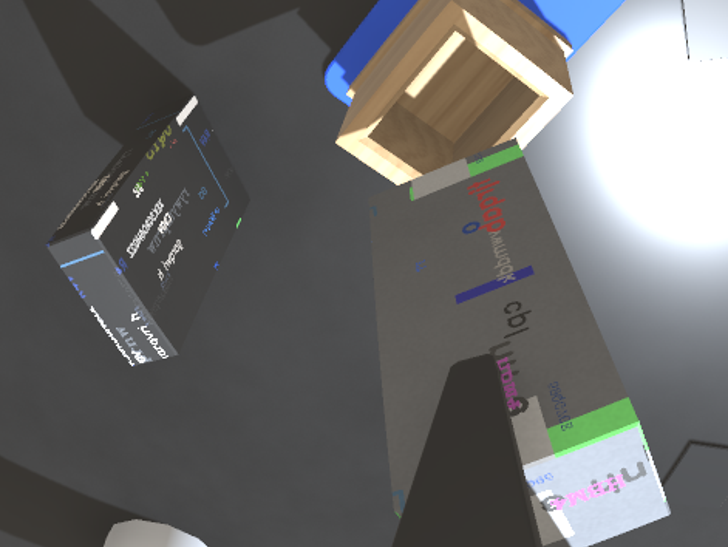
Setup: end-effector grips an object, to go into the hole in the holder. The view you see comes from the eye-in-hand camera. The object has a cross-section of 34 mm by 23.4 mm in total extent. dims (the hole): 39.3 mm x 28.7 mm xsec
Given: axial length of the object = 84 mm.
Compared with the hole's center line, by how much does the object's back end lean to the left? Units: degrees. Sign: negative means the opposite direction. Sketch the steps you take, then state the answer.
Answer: Leading end at [460, 209]
50 mm back along its center line: [499, 359]
If it were straight, that would be at [450, 365]
The difference has a component of 48.4 px to the right
At about 5.91 px/mm, that's 48.4 / 5.91 = 8.2 mm
Its back end leans asin(8.2 / 50) = 9° that way, so its leading end points to the left
So: -9
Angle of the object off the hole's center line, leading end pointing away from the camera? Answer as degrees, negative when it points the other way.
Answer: 2
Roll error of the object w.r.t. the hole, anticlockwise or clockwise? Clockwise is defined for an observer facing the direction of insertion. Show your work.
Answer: Across its leading end, its midline runs from [392, 237] to [530, 181]
Matched to the hole, that would run from [416, 261] to [508, 153]
So it's rolled about 31° clockwise
So: clockwise
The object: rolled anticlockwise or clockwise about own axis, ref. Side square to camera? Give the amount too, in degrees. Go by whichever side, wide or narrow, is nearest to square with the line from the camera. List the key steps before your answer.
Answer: Across its leading end, its midline runs from [392, 237] to [530, 181]
Square to the camera, that would run from [388, 228] to [533, 190]
So it's rolled about 9° anticlockwise
So: anticlockwise, 9°
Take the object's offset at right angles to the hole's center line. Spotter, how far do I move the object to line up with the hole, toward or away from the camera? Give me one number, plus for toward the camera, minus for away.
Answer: +1.2 mm
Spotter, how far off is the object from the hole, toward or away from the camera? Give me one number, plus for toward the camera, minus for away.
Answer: -1.2 mm
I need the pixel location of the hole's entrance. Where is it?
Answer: [451, 118]
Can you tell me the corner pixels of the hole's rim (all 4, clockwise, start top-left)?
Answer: [455, 33], [540, 98], [448, 196], [366, 139]
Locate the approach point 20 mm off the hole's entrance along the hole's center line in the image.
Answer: [447, 153]
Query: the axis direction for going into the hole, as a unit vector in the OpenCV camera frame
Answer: [-0.02, -0.55, 0.83]
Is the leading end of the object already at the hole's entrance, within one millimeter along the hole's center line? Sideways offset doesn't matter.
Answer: no
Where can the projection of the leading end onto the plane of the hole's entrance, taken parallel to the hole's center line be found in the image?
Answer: [467, 124]
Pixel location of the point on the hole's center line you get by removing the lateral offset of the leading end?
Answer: [441, 202]
